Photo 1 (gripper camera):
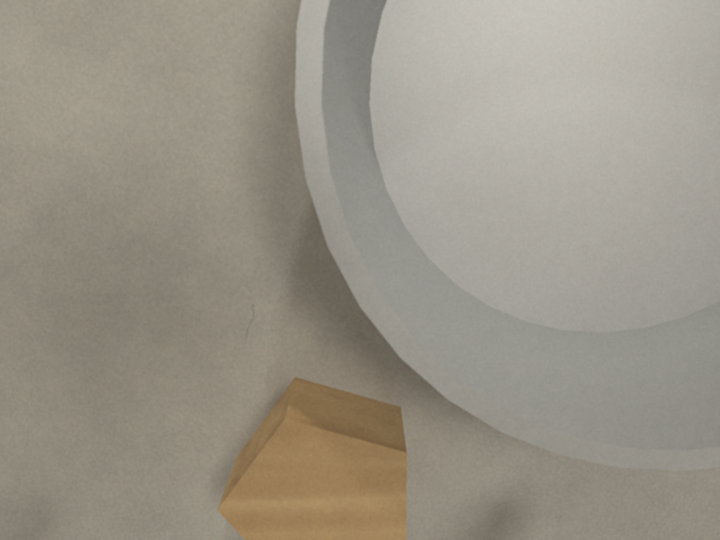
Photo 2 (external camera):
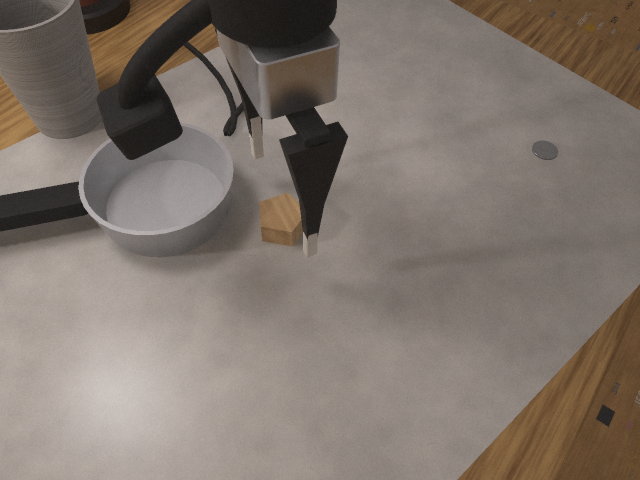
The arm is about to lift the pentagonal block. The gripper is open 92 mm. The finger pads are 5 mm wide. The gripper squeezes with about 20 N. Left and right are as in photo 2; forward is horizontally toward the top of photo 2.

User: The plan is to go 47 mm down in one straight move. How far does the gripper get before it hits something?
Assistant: About 34 mm
